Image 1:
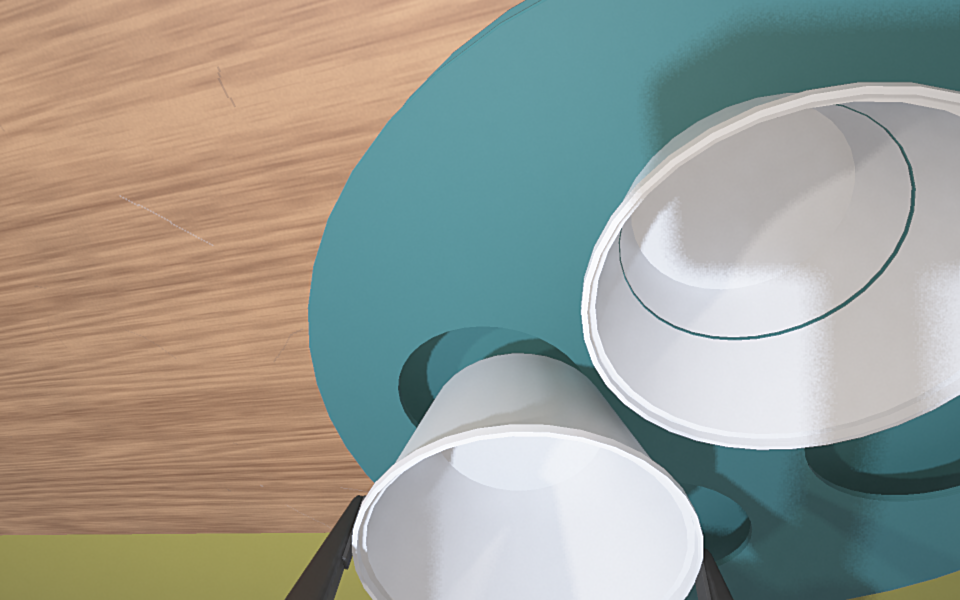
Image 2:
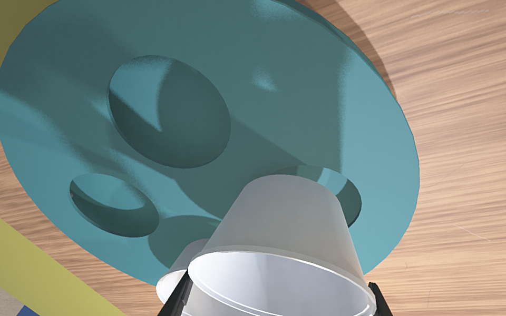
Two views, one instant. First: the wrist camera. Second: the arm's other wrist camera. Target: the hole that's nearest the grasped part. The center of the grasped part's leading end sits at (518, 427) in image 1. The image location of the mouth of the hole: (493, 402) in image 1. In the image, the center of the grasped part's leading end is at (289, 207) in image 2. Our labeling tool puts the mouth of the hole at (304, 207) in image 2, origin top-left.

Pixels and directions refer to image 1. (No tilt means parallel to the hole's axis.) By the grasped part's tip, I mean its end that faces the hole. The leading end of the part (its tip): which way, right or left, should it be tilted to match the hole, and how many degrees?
Right, 5°
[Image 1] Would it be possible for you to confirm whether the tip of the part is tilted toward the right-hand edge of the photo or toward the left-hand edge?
It is tilted toward the left-hand edge.
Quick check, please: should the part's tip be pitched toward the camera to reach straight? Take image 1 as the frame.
Yes
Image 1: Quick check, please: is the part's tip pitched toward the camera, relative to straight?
No
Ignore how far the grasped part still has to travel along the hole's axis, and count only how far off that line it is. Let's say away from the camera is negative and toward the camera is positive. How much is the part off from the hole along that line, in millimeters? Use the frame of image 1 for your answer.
-4 mm
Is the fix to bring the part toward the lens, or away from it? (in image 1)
Toward the lens, 4 mm.
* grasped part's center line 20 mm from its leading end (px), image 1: (521, 482)
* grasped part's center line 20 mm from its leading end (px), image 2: (283, 244)
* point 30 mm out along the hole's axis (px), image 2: (305, 258)
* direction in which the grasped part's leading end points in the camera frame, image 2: [0.21, -0.71, 0.67]
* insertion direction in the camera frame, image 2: [0.13, -0.61, 0.78]
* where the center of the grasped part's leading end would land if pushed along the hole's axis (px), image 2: (289, 201)
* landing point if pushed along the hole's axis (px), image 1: (519, 415)
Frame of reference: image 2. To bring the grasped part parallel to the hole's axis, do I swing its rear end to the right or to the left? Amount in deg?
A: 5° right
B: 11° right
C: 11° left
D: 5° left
A
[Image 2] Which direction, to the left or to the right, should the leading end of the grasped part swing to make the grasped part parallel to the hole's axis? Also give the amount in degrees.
5° left
